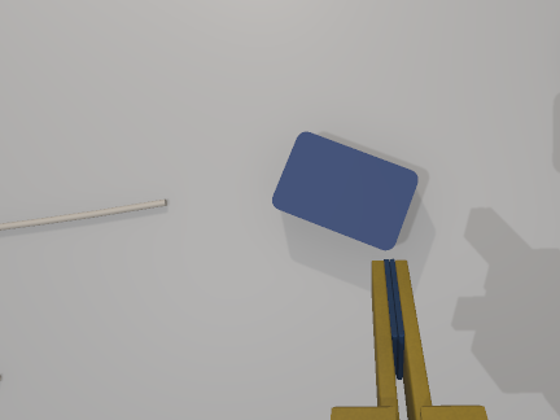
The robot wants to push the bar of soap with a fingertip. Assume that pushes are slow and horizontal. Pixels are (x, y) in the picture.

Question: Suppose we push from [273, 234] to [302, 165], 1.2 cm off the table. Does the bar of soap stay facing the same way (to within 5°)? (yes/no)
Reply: no
